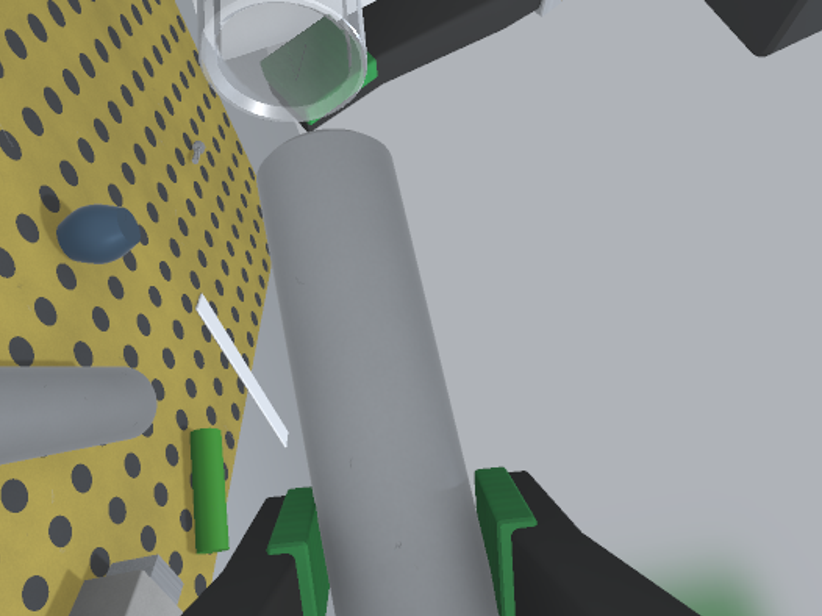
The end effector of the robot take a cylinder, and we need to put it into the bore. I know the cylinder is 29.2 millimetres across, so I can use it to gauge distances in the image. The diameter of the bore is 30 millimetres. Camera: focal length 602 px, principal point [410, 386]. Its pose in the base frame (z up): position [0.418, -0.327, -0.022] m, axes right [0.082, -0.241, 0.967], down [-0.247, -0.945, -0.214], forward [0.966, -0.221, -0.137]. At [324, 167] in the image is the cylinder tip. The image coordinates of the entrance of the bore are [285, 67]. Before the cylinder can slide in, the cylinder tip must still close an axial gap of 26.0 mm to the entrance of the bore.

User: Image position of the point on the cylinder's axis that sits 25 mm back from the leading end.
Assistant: [346, 274]
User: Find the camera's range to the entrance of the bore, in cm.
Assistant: 15.5 cm
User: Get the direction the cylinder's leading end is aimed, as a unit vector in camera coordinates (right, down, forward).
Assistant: [-0.21, -0.95, 0.21]
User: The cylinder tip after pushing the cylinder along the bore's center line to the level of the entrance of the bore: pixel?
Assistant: [316, 66]
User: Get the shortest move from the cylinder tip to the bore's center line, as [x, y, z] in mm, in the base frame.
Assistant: [-1.2, 1.2, -6.7]
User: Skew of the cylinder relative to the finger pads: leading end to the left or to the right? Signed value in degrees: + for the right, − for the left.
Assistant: -6
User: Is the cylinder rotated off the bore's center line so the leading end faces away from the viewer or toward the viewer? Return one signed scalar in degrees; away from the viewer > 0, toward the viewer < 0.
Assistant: -1
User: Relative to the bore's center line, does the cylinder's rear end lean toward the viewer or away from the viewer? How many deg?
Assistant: Away, 1°
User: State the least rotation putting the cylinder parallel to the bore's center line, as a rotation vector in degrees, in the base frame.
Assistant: [5, -3, -3]
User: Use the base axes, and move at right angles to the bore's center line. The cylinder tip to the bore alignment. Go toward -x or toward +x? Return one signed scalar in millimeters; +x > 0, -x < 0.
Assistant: -1
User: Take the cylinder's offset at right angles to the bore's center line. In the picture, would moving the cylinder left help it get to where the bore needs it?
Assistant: Yes
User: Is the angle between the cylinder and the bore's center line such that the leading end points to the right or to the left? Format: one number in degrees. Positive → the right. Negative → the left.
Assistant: -7
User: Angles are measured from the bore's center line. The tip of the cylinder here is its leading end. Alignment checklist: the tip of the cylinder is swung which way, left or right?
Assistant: left
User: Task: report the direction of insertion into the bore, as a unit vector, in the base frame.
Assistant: [0.47, 0.88, 0.07]
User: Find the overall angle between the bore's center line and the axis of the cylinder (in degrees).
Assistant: 7°
